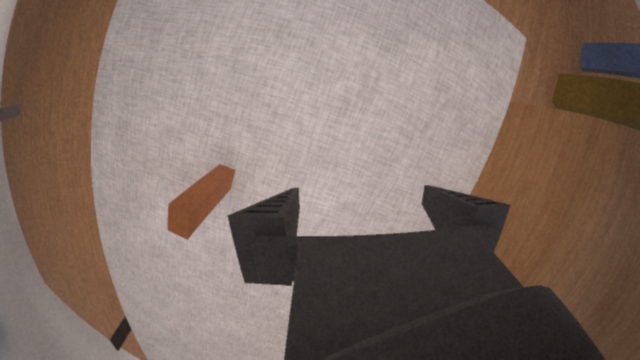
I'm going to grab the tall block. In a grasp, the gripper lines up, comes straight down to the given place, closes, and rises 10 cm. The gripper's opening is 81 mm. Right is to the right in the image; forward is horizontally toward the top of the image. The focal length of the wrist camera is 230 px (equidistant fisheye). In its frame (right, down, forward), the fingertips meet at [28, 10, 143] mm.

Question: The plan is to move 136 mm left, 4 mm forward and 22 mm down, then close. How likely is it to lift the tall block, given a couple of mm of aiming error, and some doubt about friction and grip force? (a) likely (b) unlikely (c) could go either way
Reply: b
